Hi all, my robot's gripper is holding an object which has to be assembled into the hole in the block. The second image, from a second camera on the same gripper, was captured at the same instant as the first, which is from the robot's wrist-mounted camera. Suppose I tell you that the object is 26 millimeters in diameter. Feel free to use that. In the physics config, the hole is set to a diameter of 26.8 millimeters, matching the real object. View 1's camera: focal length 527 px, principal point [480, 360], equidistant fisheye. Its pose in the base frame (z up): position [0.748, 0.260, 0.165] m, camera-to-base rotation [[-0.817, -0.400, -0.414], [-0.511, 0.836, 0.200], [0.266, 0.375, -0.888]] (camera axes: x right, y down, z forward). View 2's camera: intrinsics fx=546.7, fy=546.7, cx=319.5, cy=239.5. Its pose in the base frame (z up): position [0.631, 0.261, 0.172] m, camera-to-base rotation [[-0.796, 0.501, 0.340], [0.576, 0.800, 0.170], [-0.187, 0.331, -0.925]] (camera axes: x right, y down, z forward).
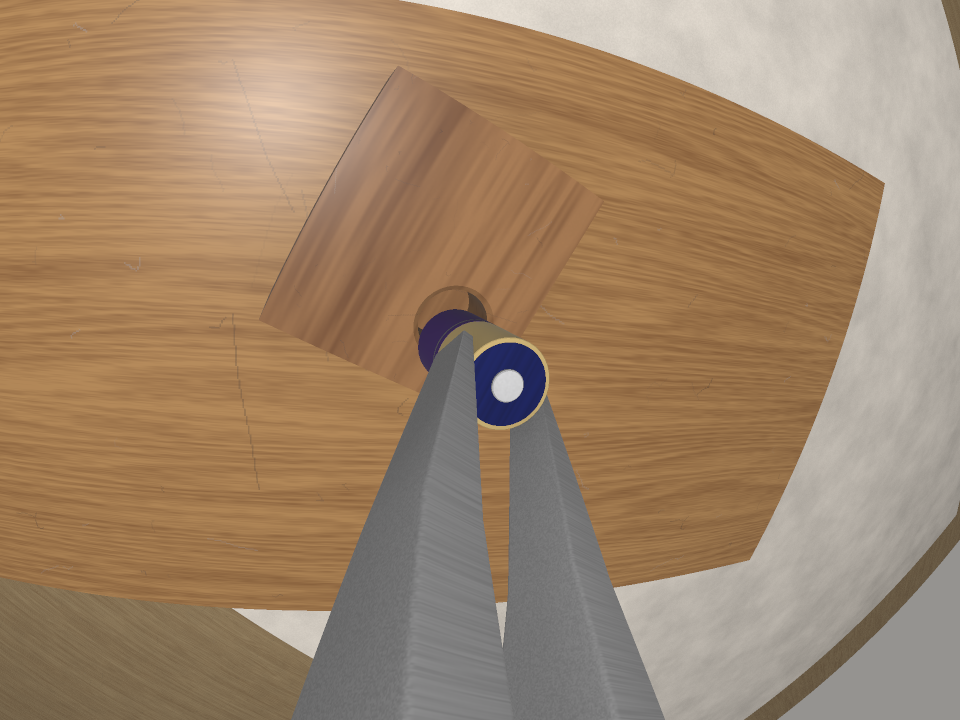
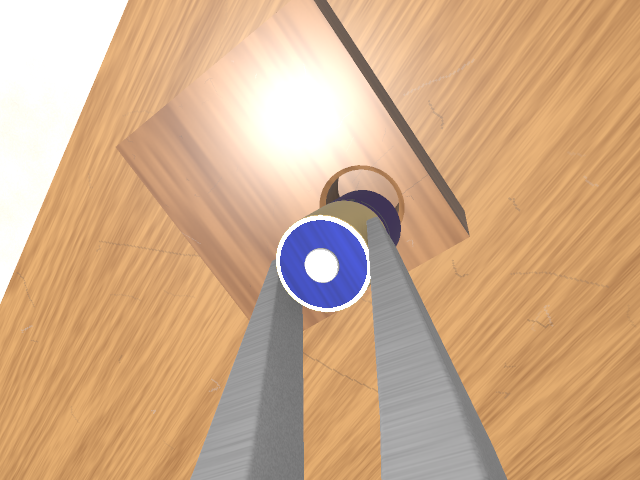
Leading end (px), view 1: [453, 345]
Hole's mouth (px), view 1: [454, 325]
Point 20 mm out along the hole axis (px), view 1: [467, 344]
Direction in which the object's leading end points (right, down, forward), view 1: [-0.33, -0.24, 0.91]
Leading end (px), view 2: [363, 227]
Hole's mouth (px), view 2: [361, 207]
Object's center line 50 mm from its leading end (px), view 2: [322, 264]
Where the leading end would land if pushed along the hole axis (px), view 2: [366, 217]
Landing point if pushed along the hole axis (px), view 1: [447, 334]
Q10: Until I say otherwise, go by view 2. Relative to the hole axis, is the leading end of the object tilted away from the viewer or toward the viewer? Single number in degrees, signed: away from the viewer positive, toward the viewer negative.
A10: 4
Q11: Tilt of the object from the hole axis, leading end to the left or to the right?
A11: Right
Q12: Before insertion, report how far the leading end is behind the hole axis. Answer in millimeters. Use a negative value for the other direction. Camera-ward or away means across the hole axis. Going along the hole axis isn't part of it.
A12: 3.0
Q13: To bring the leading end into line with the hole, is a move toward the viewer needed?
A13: Yes
